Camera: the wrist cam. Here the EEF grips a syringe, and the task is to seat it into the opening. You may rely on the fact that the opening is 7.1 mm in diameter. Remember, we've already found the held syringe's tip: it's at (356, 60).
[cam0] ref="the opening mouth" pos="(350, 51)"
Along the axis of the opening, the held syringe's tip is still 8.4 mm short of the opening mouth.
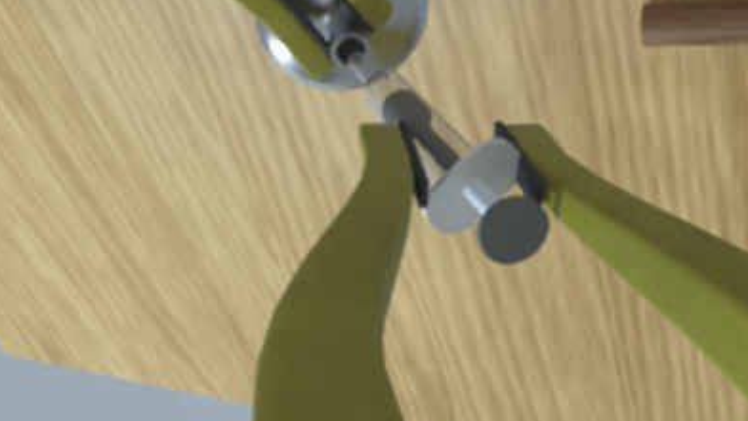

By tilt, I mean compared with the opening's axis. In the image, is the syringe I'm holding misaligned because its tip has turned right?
No
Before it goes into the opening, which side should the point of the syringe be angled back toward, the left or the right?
It should be angled back toward the right.
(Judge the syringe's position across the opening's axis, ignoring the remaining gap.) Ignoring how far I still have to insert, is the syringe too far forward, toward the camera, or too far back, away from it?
It's too far forward.
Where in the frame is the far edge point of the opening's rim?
(354, 64)
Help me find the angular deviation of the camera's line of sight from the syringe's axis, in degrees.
26
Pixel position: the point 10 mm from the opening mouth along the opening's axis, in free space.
(354, 66)
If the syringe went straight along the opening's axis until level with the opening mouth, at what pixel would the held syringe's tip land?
(353, 47)
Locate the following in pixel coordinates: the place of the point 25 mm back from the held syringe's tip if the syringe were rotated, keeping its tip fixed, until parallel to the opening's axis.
(367, 103)
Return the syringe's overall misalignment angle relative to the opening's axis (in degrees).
12
